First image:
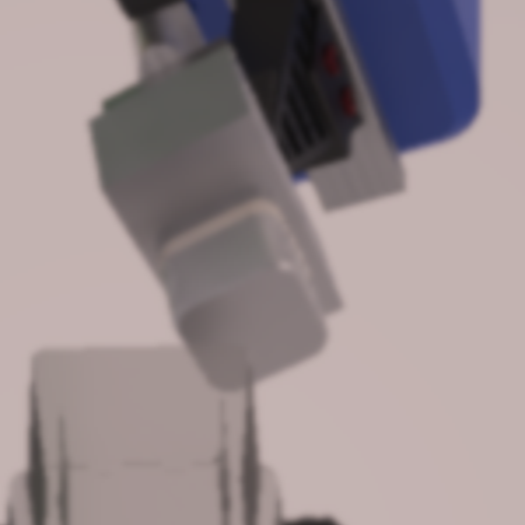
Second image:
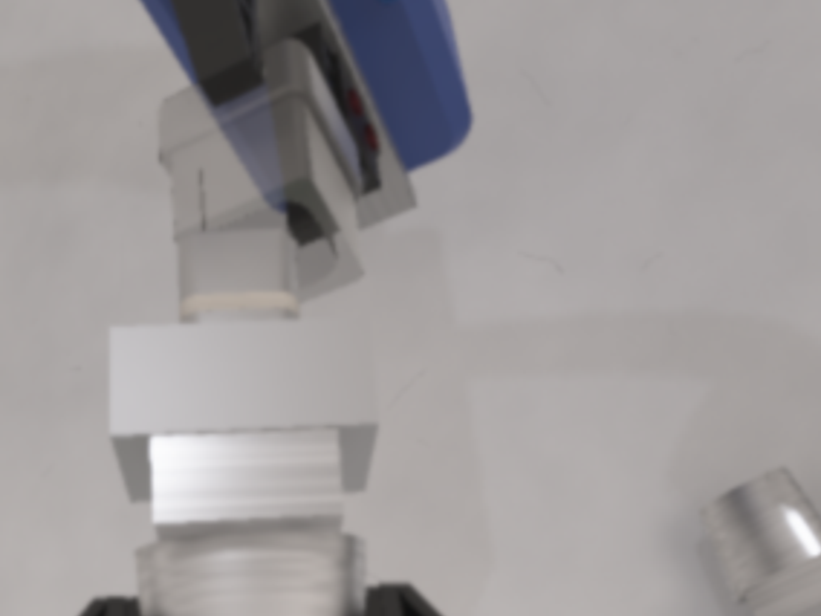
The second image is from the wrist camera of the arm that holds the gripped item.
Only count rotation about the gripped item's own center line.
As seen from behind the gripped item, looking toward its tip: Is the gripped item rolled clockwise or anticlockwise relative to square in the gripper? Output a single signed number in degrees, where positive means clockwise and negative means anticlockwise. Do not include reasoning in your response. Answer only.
0
